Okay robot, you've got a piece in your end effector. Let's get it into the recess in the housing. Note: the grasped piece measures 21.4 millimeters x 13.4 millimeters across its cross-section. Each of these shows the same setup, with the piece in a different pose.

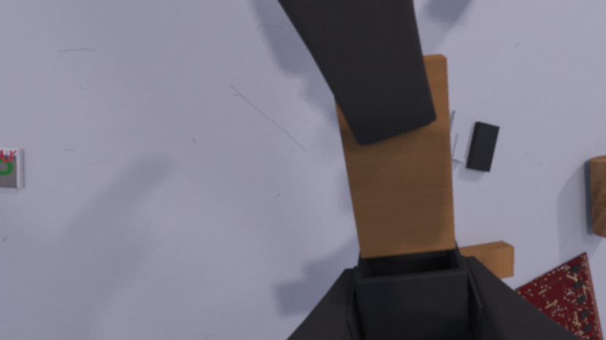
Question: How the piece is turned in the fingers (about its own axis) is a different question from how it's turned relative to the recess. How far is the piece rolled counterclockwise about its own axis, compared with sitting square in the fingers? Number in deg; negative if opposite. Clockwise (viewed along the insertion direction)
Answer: 0.1
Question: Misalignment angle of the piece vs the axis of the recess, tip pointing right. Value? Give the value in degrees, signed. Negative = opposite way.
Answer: 0.4
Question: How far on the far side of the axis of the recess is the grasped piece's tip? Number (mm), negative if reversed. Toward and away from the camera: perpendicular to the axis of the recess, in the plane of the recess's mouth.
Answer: -0.4
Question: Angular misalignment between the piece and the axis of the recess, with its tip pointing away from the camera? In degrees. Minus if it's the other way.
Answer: 0.2
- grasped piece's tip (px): x=407, y=241
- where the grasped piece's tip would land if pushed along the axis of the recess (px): x=408, y=256

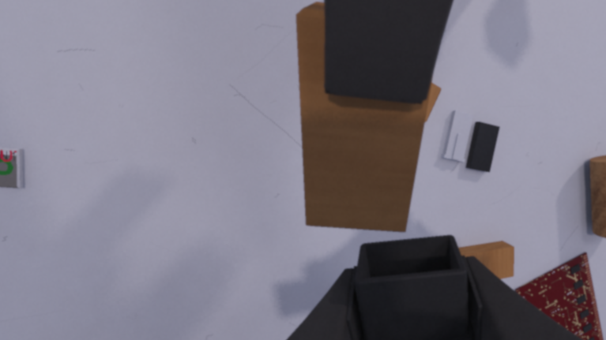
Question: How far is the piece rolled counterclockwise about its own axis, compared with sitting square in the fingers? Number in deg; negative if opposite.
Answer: -6.3
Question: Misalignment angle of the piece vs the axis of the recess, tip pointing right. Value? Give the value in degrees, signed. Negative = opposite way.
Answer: -10.9
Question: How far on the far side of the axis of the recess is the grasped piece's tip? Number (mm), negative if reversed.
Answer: -0.2
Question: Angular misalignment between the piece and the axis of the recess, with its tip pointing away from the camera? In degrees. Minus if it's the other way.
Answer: 13.9
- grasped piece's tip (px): x=358, y=212
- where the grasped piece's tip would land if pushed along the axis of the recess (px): x=366, y=262

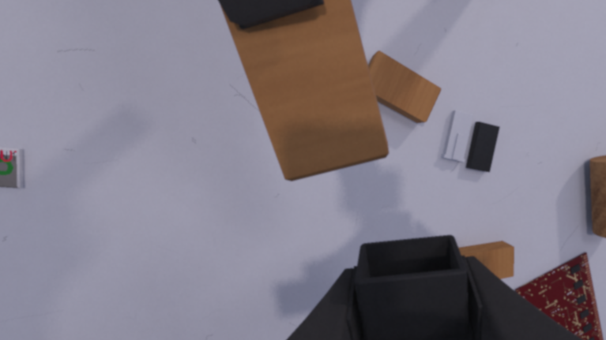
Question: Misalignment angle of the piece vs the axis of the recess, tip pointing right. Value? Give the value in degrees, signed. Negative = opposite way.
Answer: 7.9
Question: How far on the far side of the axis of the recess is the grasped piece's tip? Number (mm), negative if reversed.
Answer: -0.3
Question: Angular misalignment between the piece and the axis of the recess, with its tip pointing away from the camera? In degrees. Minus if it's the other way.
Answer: -3.9
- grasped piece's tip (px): x=342, y=163
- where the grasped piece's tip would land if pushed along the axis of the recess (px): x=358, y=264

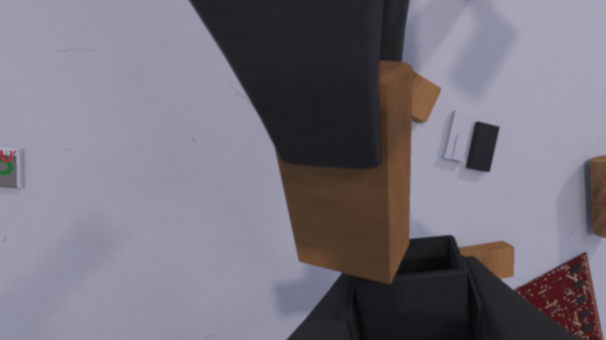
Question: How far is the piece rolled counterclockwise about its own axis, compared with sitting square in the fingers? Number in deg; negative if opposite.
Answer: -10.6
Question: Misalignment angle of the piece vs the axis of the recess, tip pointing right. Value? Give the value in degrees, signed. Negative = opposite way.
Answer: -4.2
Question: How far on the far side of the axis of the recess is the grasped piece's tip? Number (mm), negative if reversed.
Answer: -4.4
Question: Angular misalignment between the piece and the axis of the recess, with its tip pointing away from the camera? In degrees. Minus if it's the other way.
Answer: 10.4
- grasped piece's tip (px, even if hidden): x=356, y=255
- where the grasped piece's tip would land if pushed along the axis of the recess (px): x=359, y=273

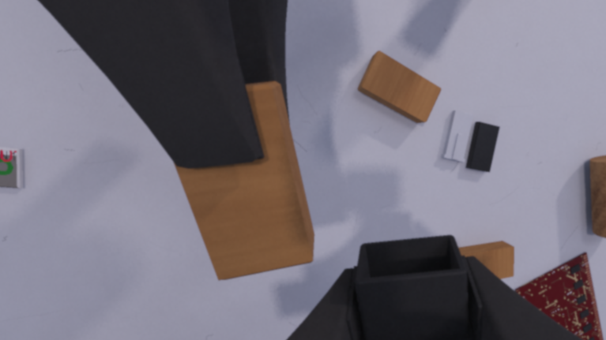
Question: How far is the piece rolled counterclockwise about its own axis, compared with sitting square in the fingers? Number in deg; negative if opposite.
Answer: 10.3
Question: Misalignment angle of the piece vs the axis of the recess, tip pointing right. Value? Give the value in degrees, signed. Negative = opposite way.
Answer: 0.5
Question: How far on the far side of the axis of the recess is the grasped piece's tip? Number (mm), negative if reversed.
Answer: 9.9
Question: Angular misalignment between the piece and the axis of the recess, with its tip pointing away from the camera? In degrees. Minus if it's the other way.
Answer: 1.1
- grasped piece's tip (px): x=271, y=258
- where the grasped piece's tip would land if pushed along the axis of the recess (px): x=273, y=265

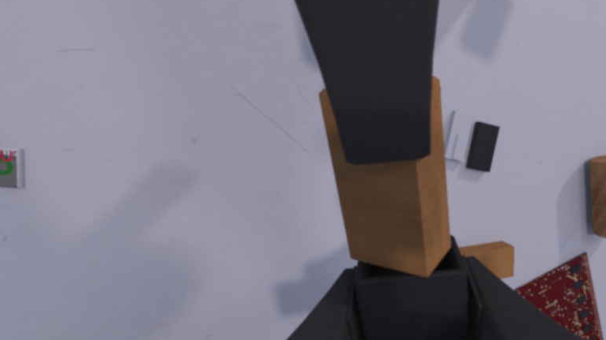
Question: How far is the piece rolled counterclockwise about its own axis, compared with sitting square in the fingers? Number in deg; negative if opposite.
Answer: -32.0
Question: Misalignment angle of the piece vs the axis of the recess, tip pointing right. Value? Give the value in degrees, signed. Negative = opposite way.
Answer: 1.1
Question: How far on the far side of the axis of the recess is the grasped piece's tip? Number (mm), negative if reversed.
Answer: -0.1
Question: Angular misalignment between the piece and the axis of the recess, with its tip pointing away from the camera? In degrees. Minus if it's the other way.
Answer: -0.3
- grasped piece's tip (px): x=401, y=255
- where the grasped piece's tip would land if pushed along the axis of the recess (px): x=401, y=256

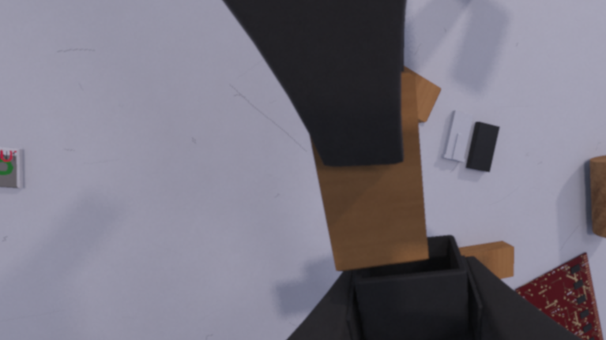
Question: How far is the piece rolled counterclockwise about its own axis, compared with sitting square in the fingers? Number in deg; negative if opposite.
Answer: 8.8
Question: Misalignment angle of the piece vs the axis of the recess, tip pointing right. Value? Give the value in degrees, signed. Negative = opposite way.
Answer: 0.0
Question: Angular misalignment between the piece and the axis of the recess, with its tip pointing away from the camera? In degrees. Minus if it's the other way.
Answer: 0.0
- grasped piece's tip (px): x=381, y=252
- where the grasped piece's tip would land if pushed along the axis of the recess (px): x=382, y=258

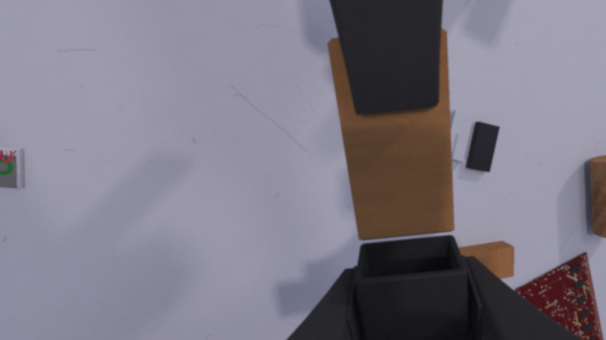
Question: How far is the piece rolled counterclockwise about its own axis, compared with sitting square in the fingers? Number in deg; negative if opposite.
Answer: 0.0
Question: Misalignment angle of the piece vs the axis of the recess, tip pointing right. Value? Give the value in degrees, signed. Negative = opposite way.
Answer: 0.0
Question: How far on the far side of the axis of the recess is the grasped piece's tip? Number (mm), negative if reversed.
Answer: 0.0
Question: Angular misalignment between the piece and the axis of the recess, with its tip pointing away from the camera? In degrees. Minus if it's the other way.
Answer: 0.0
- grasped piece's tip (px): x=405, y=224
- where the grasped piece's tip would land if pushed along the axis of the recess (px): x=408, y=255
